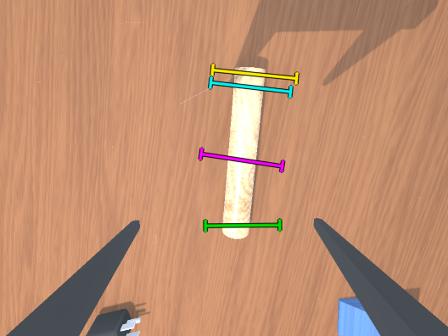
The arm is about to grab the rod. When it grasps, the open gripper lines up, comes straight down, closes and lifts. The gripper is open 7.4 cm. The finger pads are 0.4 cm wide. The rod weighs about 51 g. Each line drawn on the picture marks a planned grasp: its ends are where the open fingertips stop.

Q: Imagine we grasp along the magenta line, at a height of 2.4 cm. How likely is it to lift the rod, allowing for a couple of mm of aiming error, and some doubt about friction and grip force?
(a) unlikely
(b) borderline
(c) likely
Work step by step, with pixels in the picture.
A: Open fingertips: [201, 153] and [282, 166]
Way in: clear.
The fingers overlap it by 0.2 cm from their tips.
They meet a corner or a slope.
That's too steep for friction to hold.
Answer: a
